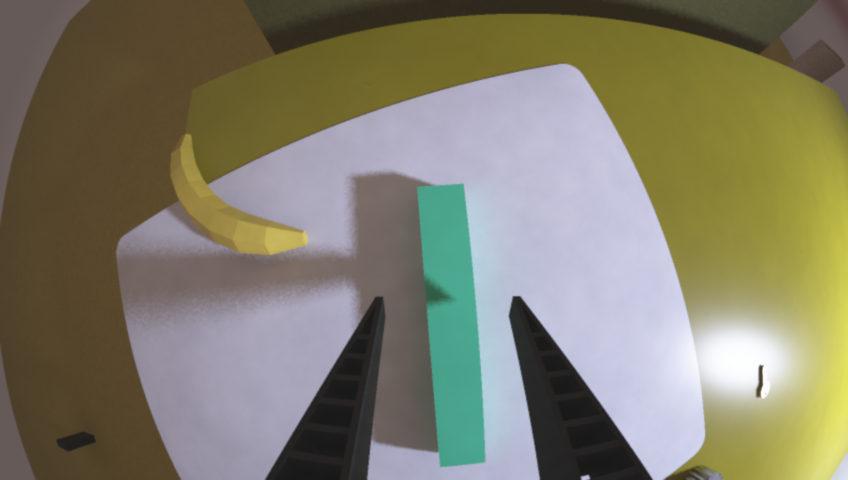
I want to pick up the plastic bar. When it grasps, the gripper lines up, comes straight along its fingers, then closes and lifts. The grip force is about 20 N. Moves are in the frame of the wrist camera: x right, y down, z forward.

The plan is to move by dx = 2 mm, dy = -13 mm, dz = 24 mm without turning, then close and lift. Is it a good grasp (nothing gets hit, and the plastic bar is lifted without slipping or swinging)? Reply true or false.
true

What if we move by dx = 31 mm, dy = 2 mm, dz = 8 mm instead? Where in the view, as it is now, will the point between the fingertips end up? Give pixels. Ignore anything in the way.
[504, 307]
